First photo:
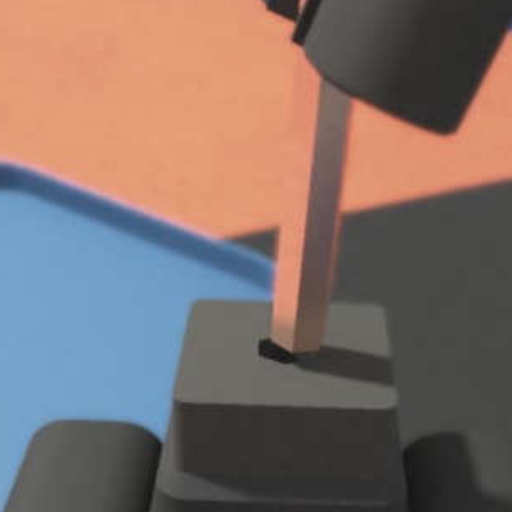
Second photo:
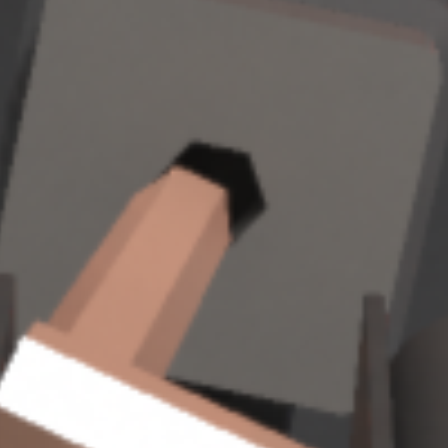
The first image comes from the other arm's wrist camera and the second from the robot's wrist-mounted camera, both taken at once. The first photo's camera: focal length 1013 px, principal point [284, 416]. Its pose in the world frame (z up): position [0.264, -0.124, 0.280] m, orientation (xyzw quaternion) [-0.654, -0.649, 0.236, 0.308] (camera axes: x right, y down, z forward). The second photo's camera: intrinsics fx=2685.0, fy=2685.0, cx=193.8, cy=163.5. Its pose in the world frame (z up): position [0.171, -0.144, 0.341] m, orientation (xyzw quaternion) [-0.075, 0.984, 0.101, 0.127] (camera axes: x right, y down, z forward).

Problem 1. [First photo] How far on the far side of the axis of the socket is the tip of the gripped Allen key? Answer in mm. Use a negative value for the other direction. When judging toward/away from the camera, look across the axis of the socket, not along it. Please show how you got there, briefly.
Leading end at [298, 340], socket at [286, 348]
Gap along the axis ≈ 1.3 mm
Pushed straight in, it lands at [297, 354]
Its miss has a component of 5.5 px to the near side
Scale that way ≈ 5.71 px/mm
Offset = 5.5 / 5.71 = 1.0 mm
Answer: -1.0
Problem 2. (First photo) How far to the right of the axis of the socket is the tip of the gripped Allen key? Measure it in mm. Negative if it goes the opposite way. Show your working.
Leading end at [298, 340], socket at [286, 348]
Gap along the axis ≈ 1.3 mm
Pushed straight in, it lands at [297, 354]
Its miss has a component of 11.8 px right
Scale that way ≈ 11.9 px/mm
Offset = 11.8 / 11.9 = 1.0 mm
Answer: 1.0
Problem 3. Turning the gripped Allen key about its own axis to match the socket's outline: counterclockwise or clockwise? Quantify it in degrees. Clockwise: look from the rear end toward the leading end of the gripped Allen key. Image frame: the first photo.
Counterclockwise, 12 degrees
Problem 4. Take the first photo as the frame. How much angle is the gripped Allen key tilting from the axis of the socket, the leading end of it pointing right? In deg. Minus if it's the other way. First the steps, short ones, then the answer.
Leading end at [298, 340]
20 mm back along its center line: [323, 103]
If it were straight, that would be at [308, 96]
The difference has a component of 14.9 px right
At about 13.92 px/mm, that's 14.9 / 13.92 = 1.1 mm
Its rear end leans asin(1.1 / 20) = 3° that way, so its leading end points left
Answer: -3
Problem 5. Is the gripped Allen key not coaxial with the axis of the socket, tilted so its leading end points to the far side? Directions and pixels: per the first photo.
Yes
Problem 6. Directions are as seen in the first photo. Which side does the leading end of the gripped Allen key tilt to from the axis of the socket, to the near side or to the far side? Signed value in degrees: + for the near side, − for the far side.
-4
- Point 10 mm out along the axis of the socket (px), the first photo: [289, 237]
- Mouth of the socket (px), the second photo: [209, 195]
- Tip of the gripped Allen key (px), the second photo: [183, 216]
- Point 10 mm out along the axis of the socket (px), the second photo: [200, 237]
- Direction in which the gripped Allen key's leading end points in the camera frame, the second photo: [0.12, -0.20, 0.97]
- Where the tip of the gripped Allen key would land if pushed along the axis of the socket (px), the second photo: [184, 211]
